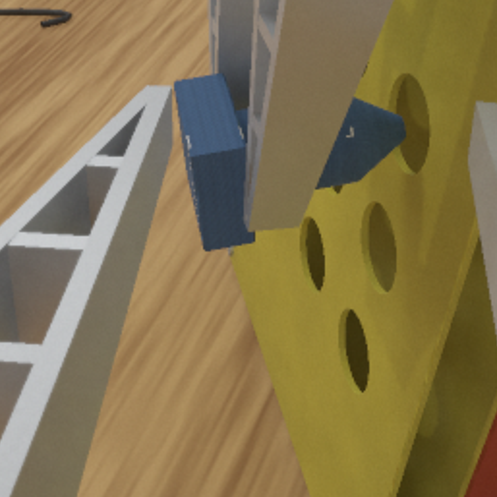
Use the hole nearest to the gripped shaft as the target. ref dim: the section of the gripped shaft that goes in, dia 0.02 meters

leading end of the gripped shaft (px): [402, 127]
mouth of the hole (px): [407, 123]
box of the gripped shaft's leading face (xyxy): [398, 115, 405, 139]
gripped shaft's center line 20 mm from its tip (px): [313, 143]
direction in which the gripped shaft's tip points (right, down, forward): [0.98, -0.17, 0.10]
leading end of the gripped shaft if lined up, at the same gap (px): [401, 124]
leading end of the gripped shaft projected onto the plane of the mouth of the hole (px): [408, 127]
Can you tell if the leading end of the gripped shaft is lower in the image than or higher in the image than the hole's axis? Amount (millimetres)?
1 mm lower
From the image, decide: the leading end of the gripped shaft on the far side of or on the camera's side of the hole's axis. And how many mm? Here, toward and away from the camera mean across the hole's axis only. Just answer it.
0 mm
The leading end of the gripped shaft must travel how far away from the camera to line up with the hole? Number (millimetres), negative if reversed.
0
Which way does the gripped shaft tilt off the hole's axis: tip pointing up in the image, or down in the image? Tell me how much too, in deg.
6.1 deg up
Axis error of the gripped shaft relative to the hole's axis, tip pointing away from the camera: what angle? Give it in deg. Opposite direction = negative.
-9.0
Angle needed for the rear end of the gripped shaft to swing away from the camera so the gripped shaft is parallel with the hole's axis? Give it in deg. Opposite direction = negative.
-9.0
